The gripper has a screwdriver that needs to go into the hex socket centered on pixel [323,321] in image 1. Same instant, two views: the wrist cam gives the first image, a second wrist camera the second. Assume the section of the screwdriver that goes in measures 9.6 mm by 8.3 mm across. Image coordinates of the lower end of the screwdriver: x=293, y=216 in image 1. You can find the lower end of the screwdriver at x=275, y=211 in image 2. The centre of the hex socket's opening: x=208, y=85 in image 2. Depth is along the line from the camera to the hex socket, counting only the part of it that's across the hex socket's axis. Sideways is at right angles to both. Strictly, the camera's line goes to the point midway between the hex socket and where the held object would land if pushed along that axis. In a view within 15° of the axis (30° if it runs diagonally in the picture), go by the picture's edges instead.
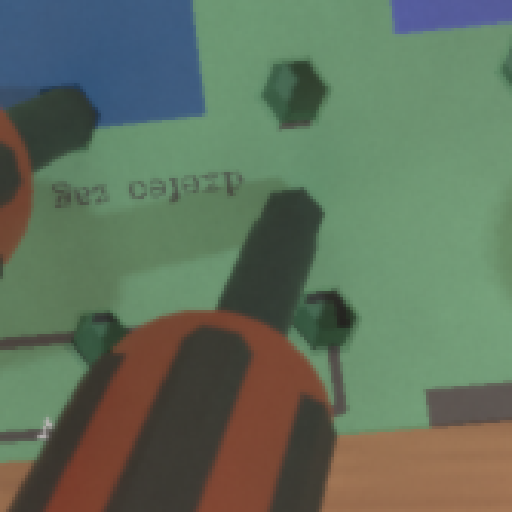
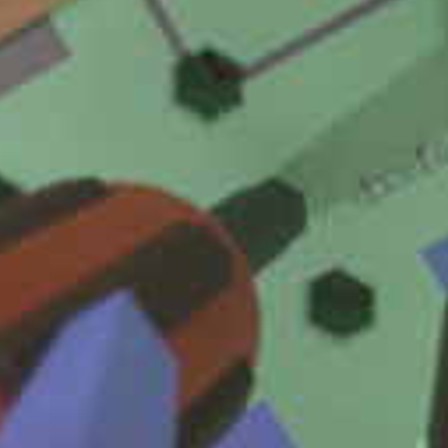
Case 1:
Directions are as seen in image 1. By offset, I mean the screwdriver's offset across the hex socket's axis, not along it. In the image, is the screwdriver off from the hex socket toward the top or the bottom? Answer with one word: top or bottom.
top

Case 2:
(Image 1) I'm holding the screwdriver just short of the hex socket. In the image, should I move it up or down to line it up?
down

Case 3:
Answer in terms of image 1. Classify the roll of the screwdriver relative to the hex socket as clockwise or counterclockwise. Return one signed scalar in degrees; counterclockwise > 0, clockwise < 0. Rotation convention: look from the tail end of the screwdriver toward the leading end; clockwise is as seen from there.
3

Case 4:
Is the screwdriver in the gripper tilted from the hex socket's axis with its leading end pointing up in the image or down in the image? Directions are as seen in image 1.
up

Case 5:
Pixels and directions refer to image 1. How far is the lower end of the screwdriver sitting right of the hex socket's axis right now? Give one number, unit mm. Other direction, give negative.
-2.5
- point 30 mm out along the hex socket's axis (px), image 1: x=287, y=381
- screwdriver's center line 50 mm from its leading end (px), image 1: x=234, y=366
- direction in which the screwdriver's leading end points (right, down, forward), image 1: [-0.06, -0.37, 0.93]
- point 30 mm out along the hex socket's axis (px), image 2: x=164, y=142
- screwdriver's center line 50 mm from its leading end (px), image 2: x=167, y=288
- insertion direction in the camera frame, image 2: [0.00, -0.16, 0.99]
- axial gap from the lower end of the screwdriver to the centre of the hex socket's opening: 6.8 mm
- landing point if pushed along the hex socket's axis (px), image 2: x=282, y=196
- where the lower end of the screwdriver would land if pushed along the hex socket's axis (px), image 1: x=301, y=206
